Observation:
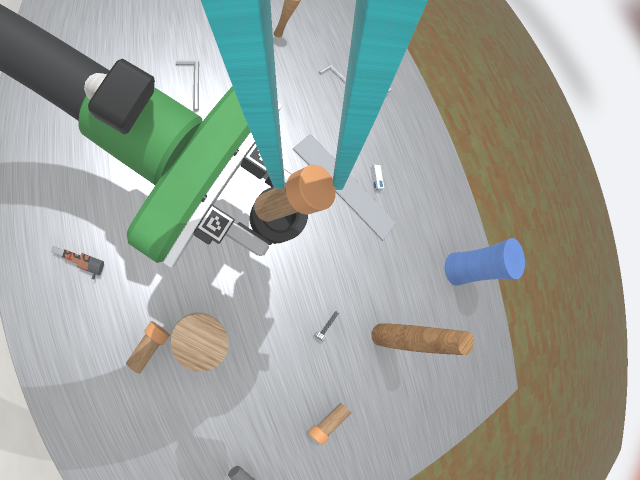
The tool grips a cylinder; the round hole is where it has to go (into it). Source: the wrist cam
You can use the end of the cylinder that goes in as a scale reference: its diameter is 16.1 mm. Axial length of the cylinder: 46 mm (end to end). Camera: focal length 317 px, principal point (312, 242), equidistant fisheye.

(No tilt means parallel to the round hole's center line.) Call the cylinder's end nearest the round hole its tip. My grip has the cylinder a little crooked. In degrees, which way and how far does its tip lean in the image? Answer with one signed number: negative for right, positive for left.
23.4°
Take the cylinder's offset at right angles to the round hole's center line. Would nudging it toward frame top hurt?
Yes
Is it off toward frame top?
Yes
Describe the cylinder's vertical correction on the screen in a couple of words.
Move it down
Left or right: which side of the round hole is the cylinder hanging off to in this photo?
left
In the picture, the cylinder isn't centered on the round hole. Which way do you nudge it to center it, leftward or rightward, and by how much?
Rightward, 9 mm
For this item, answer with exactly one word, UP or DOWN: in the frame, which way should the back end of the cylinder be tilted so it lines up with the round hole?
DOWN
